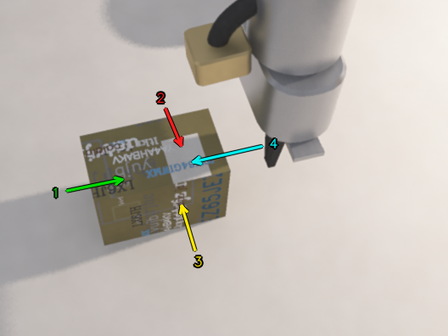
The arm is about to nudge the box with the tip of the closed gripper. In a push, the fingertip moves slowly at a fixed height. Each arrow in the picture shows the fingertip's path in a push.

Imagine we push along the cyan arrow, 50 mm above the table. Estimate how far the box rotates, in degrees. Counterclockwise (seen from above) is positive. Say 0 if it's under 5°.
0
